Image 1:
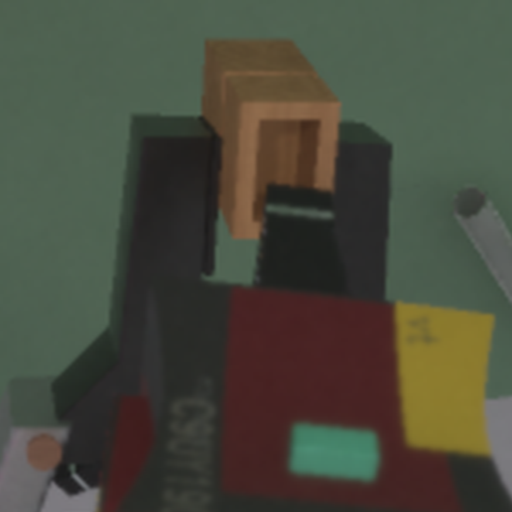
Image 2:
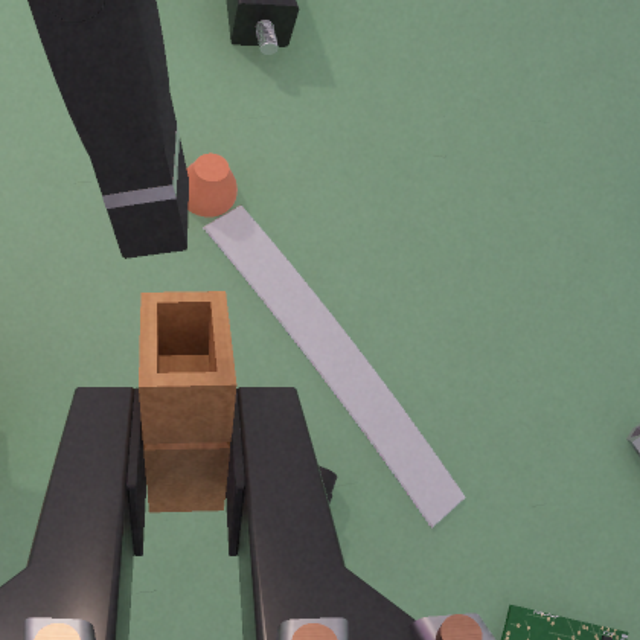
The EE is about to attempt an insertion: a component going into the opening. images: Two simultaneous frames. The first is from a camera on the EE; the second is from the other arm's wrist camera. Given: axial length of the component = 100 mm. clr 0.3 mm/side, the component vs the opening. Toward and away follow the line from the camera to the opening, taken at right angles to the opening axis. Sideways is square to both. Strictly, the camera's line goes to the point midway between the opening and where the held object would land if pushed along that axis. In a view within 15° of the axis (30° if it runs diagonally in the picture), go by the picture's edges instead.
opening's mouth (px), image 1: (285, 171)
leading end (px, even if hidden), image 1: (290, 236)
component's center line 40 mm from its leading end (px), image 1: (296, 444)
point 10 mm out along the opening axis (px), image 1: (303, 202)
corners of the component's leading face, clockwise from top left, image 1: (268, 183), (328, 190), (312, 288), (254, 282)
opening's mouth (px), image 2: (185, 335)
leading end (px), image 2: (158, 220)
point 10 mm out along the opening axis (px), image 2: (185, 271)
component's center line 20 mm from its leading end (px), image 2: (112, 46)
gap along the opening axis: 17.8 mm
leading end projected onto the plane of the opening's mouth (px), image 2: (162, 340)
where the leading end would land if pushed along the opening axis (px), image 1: (260, 178)
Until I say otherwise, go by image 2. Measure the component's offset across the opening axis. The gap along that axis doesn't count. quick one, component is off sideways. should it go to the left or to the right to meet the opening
to the right
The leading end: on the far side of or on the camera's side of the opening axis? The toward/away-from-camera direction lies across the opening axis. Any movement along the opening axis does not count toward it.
camera's side
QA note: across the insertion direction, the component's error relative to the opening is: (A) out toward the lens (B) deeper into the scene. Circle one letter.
A
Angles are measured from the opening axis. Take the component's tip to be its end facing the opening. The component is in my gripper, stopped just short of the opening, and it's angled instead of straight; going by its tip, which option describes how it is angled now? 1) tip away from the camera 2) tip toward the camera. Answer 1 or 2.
1
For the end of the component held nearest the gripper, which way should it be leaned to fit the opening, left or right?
right
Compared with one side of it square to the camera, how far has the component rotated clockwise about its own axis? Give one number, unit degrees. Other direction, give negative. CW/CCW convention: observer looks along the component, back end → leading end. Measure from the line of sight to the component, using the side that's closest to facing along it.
+11
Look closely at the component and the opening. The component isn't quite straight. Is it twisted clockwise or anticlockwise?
clockwise
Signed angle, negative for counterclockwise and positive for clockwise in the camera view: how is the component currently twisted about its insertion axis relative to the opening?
3°
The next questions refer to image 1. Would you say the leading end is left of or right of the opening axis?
left
